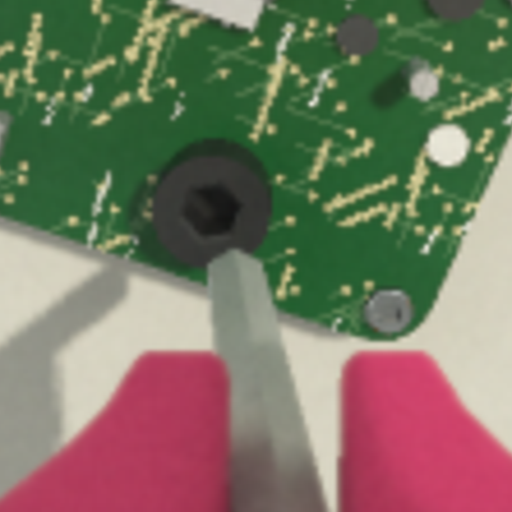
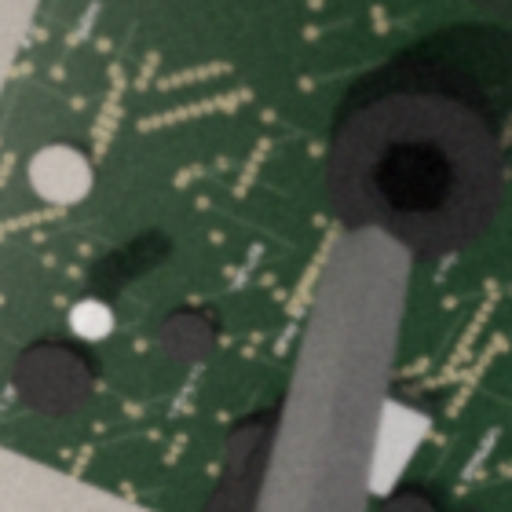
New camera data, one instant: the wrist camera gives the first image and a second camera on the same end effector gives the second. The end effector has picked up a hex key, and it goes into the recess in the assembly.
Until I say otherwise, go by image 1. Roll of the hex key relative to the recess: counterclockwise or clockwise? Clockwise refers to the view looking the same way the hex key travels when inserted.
Counterclockwise
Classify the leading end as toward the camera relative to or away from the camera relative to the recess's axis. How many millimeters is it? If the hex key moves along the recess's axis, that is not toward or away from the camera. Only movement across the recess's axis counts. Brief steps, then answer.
Image 1: leading end at (234, 277), recess at (211, 213)
Image 2: leading end at (369, 263), recess at (415, 180)
Let g be the gap along the axis, d the offset away from image 1's camera, and s the offset to the right in image 1
s ≈ 3.6 mm
In image 1 it looks 6.1 mm out along the axis: 0.31 g + 0.95 d - 0.04 s = 6.1
In image 2 it looks 5.6 mm out along the axis: 0.38 g - 0.88 d - 0.28 s = 5.6
Solving: g = 18.6 mm, d = 0.5 mm
Answer: 0.5 mm away
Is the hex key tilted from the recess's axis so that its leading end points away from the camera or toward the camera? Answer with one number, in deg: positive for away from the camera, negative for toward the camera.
6
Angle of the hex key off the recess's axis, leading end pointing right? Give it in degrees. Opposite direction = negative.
-4
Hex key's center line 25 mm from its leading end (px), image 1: (248, 354)
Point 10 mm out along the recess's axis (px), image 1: (206, 241)
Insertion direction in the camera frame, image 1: [0.00, -0.46, 0.89]
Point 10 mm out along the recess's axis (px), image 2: (416, 232)
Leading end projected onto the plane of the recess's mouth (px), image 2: (372, 162)
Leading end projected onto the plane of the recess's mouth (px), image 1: (240, 222)
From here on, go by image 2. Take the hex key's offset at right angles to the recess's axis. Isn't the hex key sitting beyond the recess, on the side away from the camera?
No
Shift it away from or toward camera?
Away
